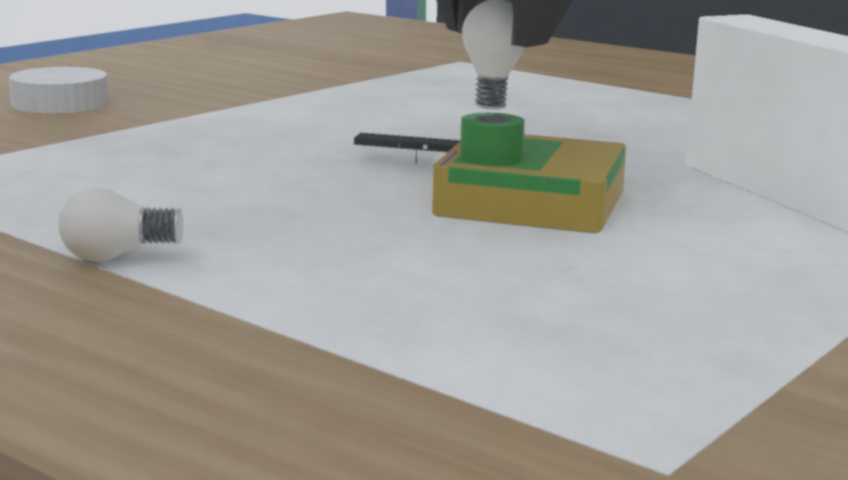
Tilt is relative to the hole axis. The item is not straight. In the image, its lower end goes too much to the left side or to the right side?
left

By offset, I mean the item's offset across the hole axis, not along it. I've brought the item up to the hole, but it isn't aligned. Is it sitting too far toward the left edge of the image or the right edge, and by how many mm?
The left edge, 1 mm

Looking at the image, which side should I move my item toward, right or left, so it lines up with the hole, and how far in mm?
Right, 1 mm
